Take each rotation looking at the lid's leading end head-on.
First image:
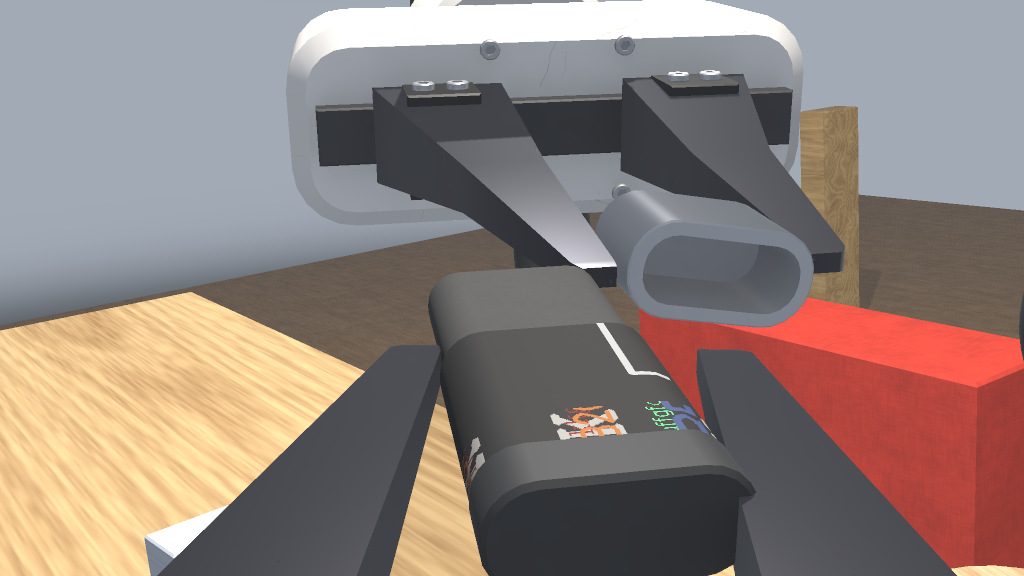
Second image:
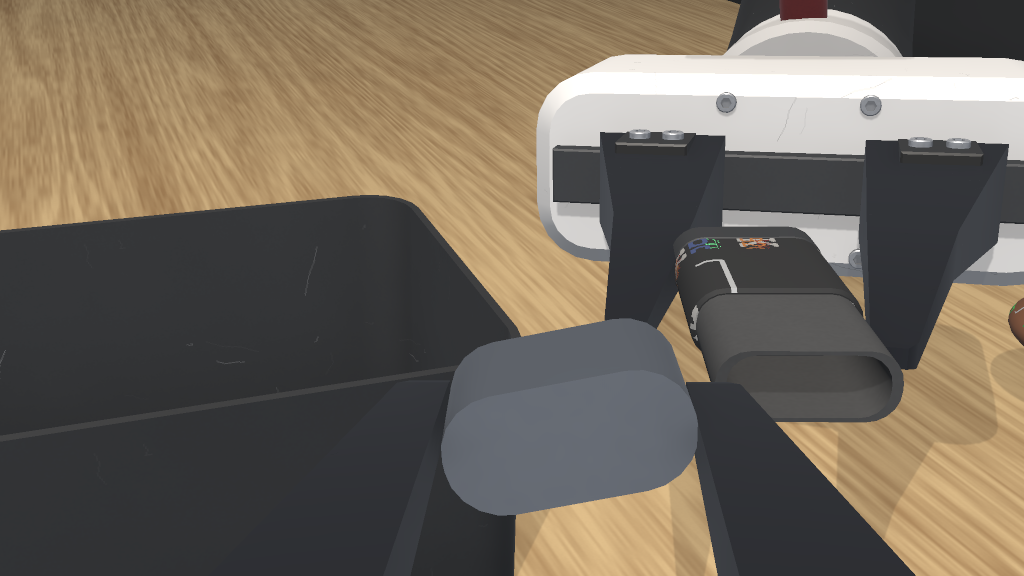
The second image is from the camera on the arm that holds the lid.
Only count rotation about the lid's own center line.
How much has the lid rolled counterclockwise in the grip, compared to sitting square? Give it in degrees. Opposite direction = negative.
-11
